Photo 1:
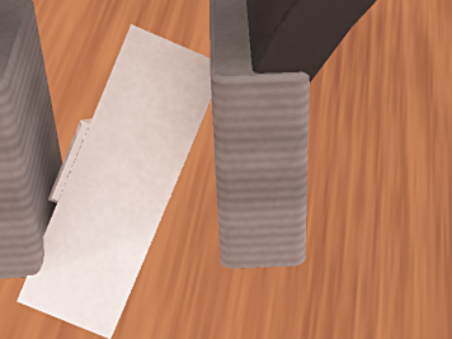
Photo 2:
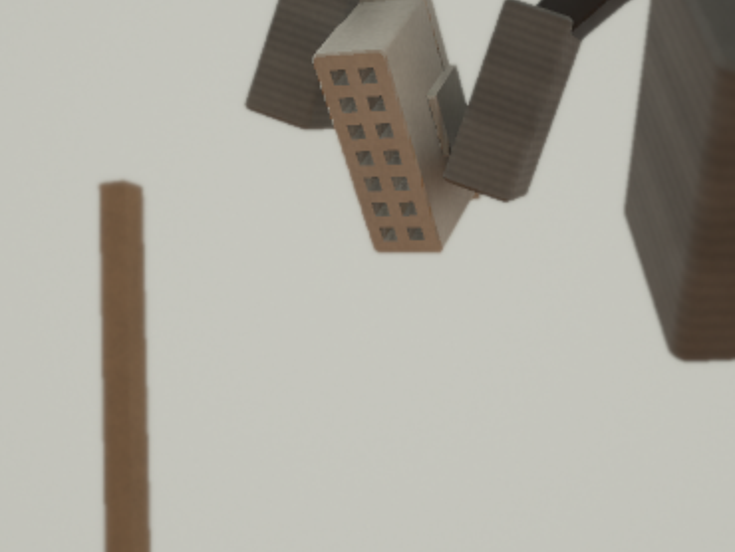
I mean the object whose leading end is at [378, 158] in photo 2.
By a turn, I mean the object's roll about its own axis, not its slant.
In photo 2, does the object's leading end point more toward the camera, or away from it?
Toward
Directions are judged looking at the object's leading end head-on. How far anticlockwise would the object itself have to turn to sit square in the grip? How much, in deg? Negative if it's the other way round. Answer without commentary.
-25
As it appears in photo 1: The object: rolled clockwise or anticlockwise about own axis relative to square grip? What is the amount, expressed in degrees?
25° clockwise
